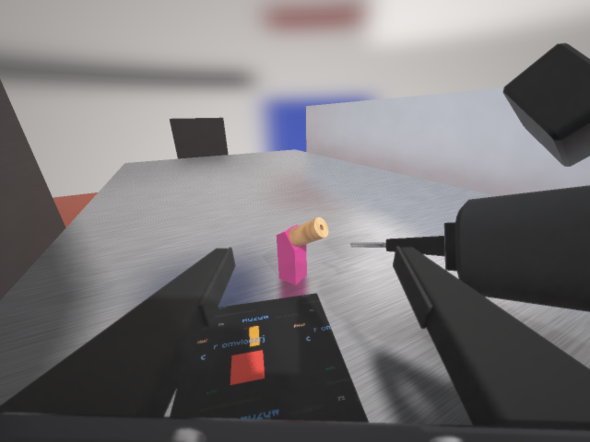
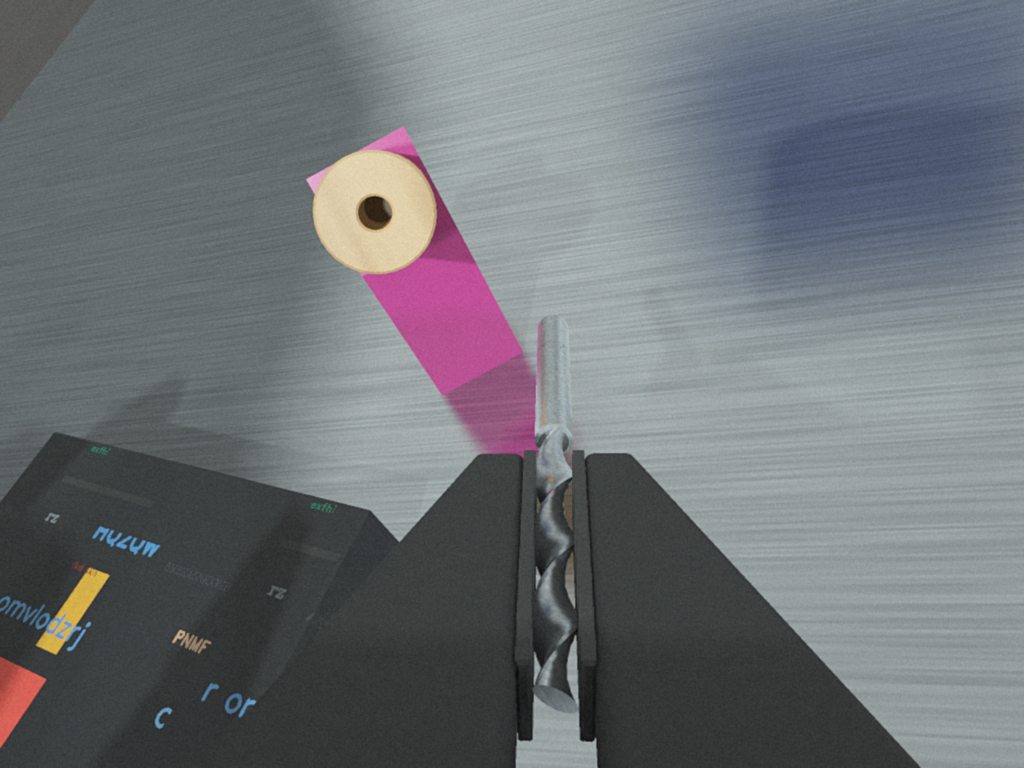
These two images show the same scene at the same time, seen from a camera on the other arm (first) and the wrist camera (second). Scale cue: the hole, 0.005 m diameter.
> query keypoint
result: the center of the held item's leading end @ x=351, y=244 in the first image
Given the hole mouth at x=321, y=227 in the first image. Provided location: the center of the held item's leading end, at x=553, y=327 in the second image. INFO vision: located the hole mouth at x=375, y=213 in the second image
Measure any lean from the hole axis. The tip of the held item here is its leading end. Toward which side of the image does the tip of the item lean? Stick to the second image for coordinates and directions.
Right
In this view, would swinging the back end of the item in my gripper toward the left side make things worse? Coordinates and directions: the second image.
Yes
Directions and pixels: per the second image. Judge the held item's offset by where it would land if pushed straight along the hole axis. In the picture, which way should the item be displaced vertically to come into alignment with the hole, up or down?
Up
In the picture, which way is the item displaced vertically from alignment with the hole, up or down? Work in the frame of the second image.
Down
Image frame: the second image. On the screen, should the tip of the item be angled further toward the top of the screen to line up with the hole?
No
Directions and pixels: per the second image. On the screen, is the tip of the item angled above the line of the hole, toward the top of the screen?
Yes
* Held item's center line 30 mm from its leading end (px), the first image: x=381, y=245
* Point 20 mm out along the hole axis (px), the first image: x=341, y=219
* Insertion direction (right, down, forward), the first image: [-0.70, 0.29, 0.65]
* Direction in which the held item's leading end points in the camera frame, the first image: [-0.61, 0.04, 0.79]
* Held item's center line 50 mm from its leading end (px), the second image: x=554, y=554
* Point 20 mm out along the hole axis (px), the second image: x=368, y=222
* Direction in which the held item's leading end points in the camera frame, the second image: [0.04, -0.49, 0.87]
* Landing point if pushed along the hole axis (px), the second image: x=543, y=316
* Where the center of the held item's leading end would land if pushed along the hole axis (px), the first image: x=342, y=247
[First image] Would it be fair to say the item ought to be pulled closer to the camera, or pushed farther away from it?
pulled
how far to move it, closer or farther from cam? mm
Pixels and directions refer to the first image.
closer, 20.0 mm
